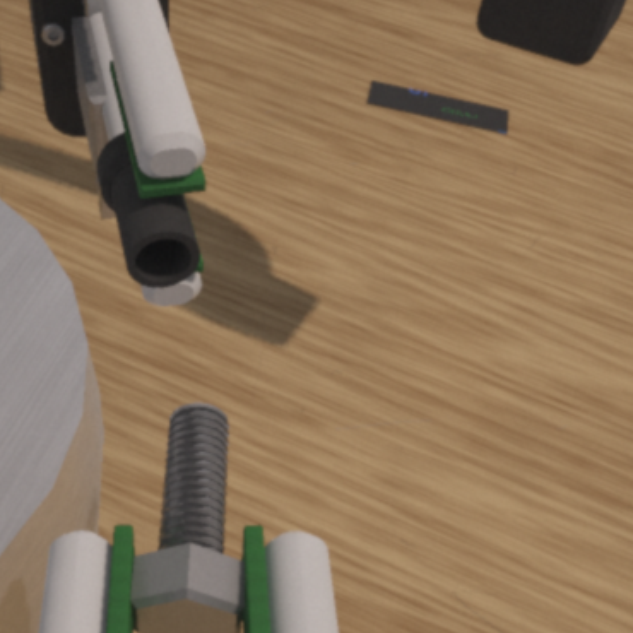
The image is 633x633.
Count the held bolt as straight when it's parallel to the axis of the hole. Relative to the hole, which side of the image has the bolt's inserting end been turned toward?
Right
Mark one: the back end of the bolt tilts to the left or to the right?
left
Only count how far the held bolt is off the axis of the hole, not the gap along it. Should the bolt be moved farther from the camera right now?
No
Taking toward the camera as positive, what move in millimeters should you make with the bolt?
3 mm
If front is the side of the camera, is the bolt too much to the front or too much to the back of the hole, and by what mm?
Too much to the back, 3 mm.
